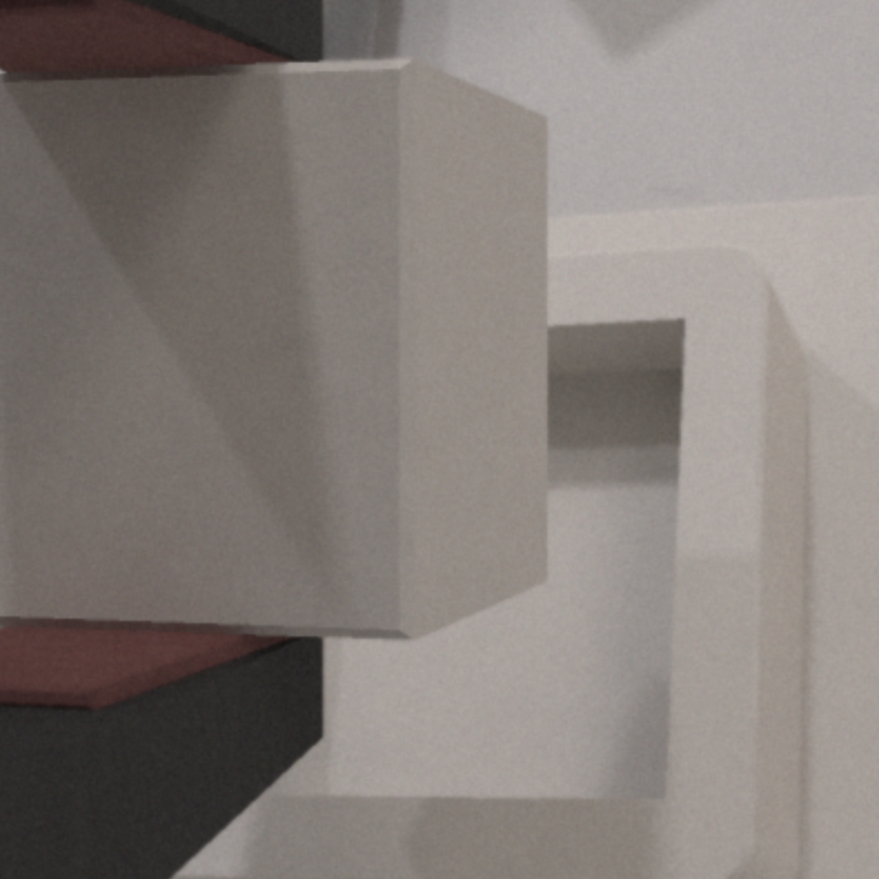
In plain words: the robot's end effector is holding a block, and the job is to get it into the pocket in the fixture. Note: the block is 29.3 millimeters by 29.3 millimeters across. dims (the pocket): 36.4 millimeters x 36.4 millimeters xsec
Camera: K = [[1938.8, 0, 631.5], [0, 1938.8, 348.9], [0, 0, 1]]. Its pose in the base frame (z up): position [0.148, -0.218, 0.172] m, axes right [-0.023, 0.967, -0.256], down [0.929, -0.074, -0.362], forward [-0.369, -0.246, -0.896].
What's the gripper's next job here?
Swing the block's rear end 21° up in the image, pivoting on its leading end. Roll it 2° counterclockwise, as seen from its rear end. Move the block 6.4 mm down in the image. Then guide it straight in.
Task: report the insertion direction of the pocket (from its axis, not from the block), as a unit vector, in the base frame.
[0.00, 0.00, -1.00]
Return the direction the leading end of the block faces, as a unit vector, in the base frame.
[-0.36, -0.03, -0.93]
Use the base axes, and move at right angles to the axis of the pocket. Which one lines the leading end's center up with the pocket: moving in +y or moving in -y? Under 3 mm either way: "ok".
ok
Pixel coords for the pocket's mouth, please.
[443, 553]
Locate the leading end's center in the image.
[332, 349]
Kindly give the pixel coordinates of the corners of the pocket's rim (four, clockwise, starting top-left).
[251, 342], [685, 318], [665, 799], [193, 794]
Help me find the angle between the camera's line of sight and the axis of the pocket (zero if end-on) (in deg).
26
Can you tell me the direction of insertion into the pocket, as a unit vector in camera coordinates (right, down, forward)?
[0.26, 0.36, 0.90]
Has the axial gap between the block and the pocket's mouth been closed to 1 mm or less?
no
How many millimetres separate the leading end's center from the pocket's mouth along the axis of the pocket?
25.8 mm
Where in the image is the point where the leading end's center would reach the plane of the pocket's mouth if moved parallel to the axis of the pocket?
[464, 470]
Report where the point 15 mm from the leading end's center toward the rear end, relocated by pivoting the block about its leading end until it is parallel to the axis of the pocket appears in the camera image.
[230, 255]
